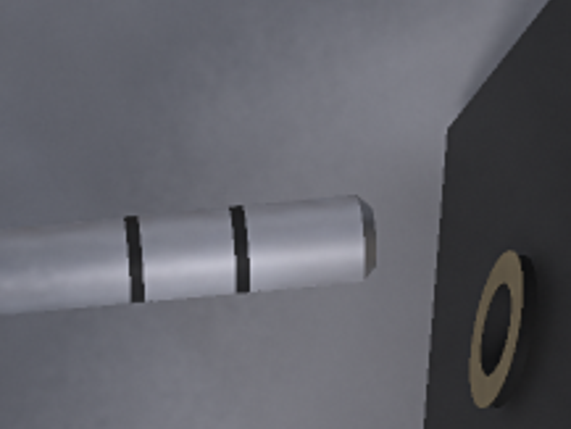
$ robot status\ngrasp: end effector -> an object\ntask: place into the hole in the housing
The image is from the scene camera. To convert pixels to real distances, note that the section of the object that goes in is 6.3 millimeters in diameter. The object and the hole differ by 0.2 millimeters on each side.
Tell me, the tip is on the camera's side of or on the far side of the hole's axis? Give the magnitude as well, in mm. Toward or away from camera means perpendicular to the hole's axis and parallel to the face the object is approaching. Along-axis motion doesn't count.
far side, 2.6 mm

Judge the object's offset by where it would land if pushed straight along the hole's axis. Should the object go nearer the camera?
Yes

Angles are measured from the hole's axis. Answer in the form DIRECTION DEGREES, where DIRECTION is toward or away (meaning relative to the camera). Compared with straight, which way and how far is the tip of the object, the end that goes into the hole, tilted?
toward 7.3

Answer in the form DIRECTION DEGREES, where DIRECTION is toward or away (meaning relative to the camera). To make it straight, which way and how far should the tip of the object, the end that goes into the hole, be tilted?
away 7.3
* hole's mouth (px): (496, 329)
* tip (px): (372, 236)
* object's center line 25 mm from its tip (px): (23, 269)
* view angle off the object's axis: 84.0 degrees
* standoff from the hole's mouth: 9.3 mm
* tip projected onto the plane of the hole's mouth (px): (500, 256)
